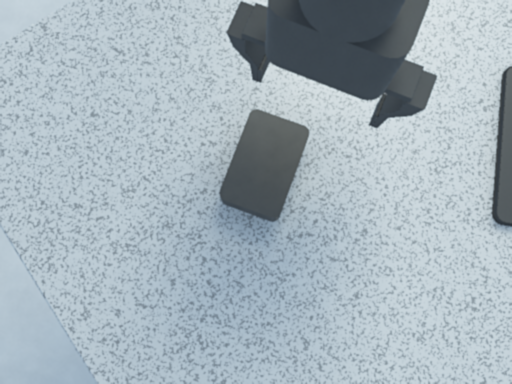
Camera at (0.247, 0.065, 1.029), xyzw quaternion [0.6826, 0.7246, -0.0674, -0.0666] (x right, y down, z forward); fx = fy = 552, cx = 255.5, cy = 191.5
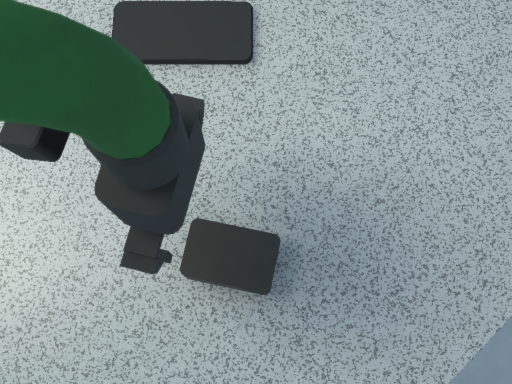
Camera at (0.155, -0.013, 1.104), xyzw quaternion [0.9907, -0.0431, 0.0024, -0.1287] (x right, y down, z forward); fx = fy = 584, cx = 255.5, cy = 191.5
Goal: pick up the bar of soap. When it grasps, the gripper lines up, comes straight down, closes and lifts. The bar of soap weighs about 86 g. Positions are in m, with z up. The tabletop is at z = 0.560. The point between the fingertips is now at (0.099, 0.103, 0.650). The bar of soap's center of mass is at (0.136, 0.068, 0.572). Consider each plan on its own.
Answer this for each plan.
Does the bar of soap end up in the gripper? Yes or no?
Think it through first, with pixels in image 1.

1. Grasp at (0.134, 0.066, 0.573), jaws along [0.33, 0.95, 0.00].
Open fingertips: (218, 145) and (308, 181)
Their height above the table: 0.013 m
Way in: clear.
The fingers overlap it by 0.011 m from their tips.
Width at the pads: 0.053 m
Once gripped, the pads press on it head-on.
Weight: about 86 g
Center of mass: (264, 165), 0.001 m horizontally from the middle of where it's gripped
The pads can hold that.
Answer: Yes

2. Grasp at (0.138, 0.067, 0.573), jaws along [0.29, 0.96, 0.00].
Open fingertips: (217, 151) and (309, 184)
Their height above the table: 0.013 m
Way in: clear.
The fingers overlap it by 0.011 m from their tips.
Width at the pads: 0.053 m
Once gripped, the pads press on it head-on.
Weight: about 86 g
Center of mass: (264, 165), 0.002 m horizontally from the middle of where it's gripped
The pads can hold that.
Answer: Yes

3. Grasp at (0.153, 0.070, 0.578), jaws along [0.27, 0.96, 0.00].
Open fingertips: (219, 168) and (313, 200)
Their height above the table: 0.018 m
Way in: clear.
The fingers overlap it by 0.006 m from their tips.
Width at the pads: 0.054 m
Once gripped, the pads press on it head-on.
Weight: about 86 g
Center of mass: (264, 165), 0.016 m horizontally from the middle of where it's gripped
The pads can hold that.
Answer: Yes
